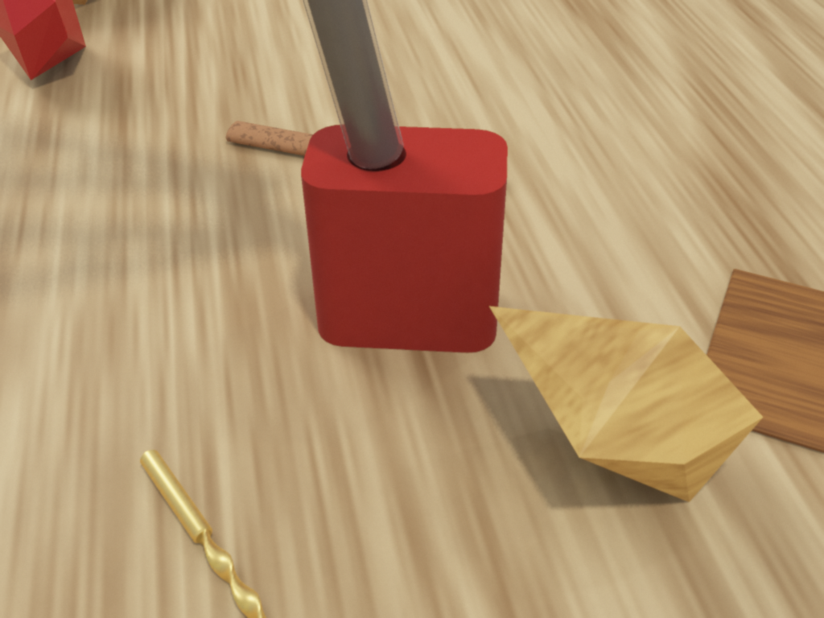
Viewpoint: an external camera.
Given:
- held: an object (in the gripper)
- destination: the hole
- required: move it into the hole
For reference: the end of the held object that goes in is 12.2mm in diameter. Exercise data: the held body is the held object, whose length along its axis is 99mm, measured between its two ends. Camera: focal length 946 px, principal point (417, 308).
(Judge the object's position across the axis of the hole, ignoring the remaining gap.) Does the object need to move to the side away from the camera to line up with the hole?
Yes
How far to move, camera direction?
1.5 mm away from the camera.
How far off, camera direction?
1.5 mm too close to the camera.
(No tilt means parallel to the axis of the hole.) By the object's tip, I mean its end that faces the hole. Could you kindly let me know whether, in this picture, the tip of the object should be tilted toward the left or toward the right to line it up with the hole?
The tip should be tilted toward the left.
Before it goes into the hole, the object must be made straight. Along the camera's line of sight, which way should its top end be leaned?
Away from the camera
